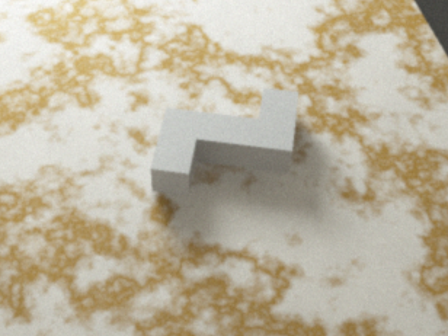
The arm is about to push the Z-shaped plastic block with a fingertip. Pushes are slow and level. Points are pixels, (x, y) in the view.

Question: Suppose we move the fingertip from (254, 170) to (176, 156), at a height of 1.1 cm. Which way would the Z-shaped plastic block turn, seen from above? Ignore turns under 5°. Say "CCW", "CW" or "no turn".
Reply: CW
